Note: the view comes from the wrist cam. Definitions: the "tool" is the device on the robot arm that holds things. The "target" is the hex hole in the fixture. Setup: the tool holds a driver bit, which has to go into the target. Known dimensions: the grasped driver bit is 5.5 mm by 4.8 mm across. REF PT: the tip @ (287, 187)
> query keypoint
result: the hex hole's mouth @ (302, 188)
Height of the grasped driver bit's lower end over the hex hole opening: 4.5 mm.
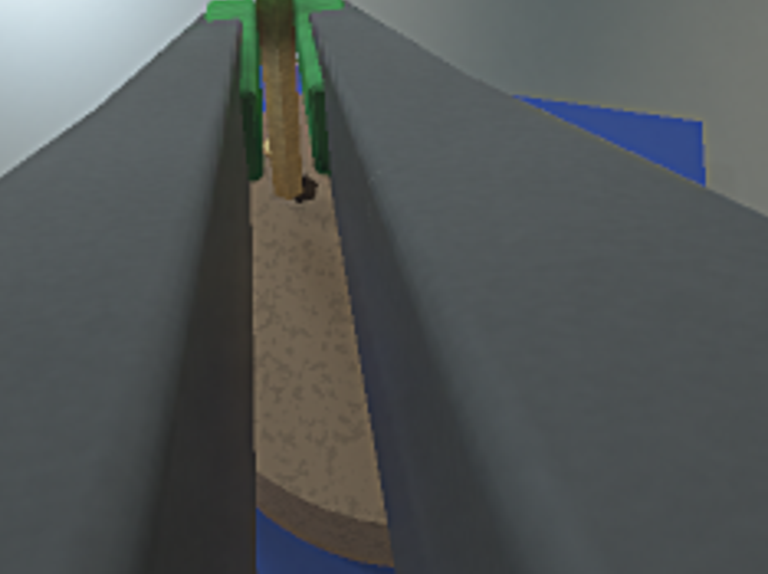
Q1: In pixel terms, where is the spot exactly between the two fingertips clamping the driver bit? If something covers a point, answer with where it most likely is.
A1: (276, 27)
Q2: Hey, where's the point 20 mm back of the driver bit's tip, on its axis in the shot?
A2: (283, 122)
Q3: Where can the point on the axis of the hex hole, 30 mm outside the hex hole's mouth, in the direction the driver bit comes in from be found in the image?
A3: (294, 84)
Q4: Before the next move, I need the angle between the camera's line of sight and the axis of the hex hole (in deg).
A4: 31
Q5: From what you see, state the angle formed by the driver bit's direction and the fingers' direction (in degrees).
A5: 51
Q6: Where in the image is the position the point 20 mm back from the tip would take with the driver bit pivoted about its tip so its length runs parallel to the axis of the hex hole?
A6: (281, 118)
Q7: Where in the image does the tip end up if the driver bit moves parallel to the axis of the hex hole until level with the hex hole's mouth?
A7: (289, 200)
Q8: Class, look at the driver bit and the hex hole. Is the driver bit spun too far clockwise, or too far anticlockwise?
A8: anticlockwise
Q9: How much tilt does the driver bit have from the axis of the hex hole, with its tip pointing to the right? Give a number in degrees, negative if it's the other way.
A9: -1
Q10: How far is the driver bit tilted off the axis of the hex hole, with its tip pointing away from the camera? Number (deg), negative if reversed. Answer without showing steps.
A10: 2
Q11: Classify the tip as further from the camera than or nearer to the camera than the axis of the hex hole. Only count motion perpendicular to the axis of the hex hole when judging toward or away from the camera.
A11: Nearer
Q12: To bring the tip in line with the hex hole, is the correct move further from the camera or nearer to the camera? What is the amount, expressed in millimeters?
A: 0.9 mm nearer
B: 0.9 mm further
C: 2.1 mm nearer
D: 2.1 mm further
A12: D
